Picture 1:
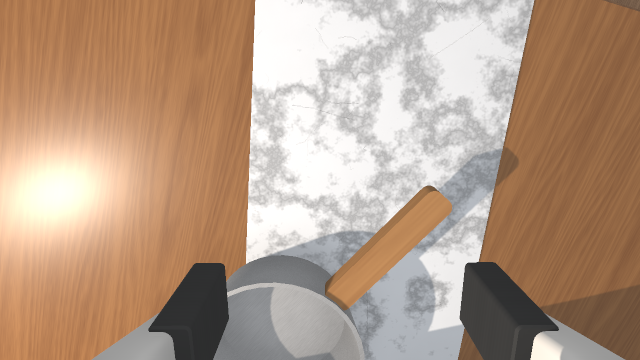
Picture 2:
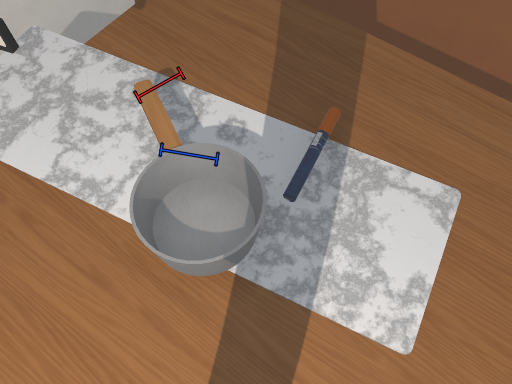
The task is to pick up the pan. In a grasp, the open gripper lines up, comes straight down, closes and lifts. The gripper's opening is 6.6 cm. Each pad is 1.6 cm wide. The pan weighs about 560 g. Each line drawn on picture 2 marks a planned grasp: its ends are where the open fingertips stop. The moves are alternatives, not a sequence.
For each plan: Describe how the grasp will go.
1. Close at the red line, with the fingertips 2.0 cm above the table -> The fingers miss it, and close on air.
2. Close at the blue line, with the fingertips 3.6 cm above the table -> A finger hits the pan on the way in.
